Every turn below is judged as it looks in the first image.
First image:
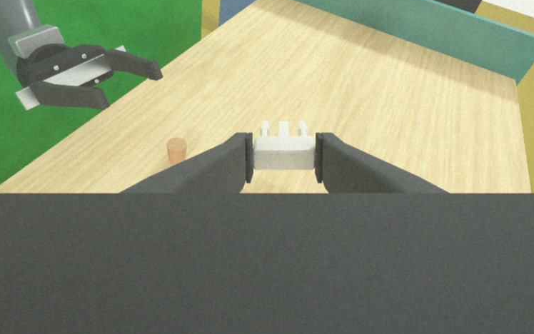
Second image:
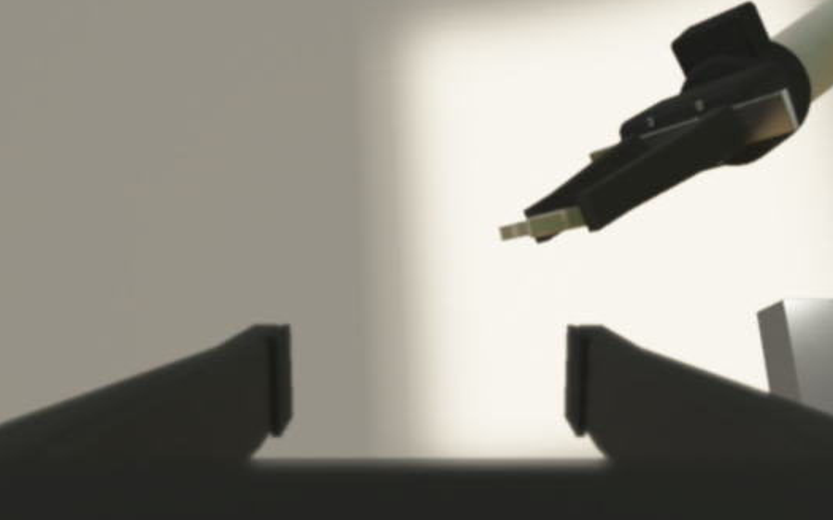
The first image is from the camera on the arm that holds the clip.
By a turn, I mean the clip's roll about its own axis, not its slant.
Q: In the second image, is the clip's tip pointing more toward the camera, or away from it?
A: Toward
